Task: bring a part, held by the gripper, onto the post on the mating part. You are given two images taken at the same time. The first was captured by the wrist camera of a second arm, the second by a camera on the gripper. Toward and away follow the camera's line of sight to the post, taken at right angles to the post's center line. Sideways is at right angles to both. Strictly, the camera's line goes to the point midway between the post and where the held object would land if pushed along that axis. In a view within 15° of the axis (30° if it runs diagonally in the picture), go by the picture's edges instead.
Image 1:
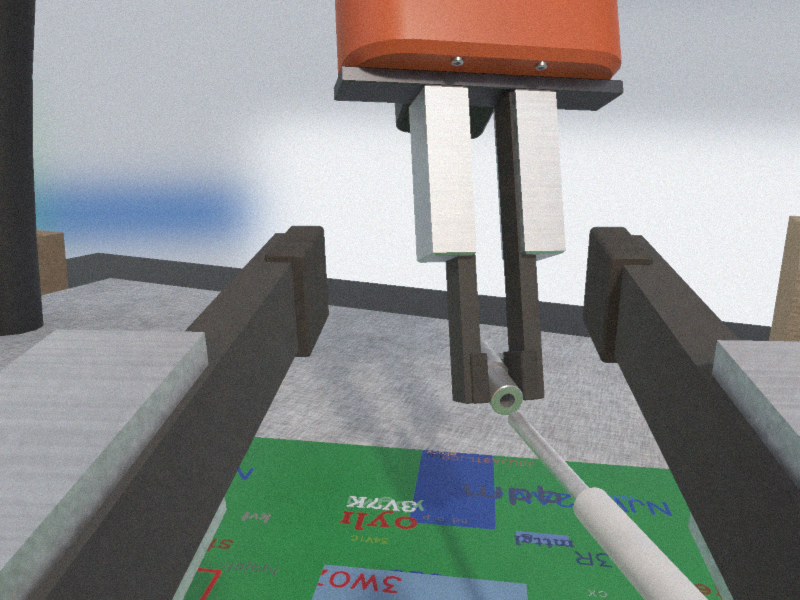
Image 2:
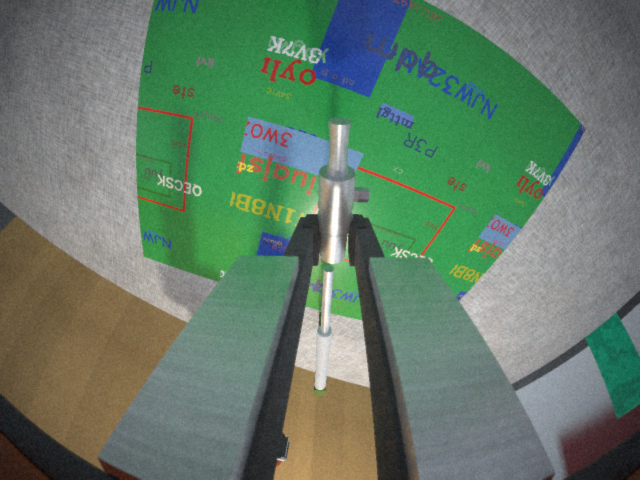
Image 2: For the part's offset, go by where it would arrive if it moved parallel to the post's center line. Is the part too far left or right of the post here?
right
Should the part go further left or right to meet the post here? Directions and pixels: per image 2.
left
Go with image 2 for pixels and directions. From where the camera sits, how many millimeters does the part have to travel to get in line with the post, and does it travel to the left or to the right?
1 mm, to the left
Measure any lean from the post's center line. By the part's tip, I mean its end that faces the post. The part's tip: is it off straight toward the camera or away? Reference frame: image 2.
Away, by 6°.
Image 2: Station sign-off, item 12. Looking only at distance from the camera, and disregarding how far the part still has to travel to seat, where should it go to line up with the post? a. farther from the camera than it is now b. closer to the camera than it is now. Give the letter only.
a
